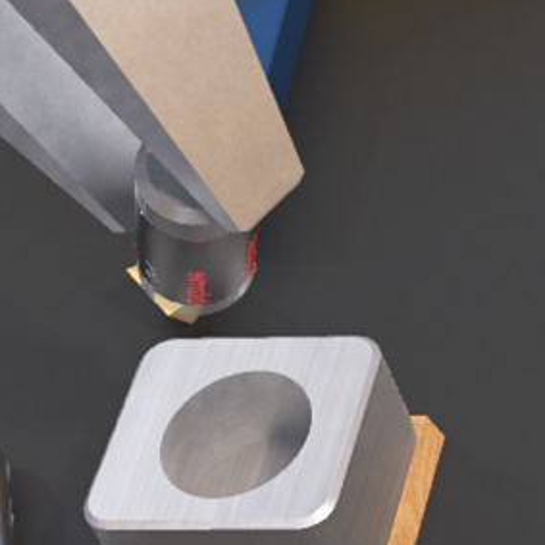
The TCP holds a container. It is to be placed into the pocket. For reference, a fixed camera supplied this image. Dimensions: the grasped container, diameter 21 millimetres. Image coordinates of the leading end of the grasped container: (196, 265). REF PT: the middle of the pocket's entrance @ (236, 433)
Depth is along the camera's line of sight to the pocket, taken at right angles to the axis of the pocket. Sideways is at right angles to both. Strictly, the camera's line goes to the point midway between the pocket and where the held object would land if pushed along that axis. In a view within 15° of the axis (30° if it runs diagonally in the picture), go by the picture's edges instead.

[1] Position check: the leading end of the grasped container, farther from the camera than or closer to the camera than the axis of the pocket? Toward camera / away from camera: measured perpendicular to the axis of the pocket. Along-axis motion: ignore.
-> farther

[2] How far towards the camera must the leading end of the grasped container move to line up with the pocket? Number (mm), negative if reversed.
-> 1.6

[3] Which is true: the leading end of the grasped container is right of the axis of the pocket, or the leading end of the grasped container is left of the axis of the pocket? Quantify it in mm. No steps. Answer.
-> 7.6 mm right

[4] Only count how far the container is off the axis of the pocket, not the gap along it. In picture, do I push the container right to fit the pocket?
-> No

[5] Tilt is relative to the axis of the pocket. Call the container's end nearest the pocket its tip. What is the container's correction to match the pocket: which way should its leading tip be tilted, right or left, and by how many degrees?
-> Right, 10 degrees

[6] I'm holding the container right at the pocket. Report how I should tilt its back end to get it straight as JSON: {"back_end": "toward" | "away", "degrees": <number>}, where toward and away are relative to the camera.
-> {"back_end": "away", "degrees": 26}

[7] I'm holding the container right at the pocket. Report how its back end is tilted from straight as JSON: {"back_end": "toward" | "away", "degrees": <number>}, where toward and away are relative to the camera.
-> {"back_end": "toward", "degrees": 26}

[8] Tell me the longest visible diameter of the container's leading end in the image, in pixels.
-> 96

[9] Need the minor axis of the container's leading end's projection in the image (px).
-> 85

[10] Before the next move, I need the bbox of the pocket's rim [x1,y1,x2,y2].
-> [160, 371, 311, 498]

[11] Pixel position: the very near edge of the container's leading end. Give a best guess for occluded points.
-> (213, 305)

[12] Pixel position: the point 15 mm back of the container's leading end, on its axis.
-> (197, 233)

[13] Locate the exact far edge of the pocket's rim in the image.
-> (210, 383)

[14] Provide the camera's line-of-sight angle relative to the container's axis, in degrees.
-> 22

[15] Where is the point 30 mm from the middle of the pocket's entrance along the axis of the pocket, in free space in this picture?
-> (184, 336)

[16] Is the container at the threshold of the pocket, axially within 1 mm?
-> no

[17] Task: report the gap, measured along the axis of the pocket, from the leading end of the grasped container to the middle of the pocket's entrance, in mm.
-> 43.2

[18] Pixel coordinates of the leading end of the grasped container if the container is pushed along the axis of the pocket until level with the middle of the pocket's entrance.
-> (269, 408)

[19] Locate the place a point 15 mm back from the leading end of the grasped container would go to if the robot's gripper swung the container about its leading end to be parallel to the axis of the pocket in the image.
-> (169, 211)
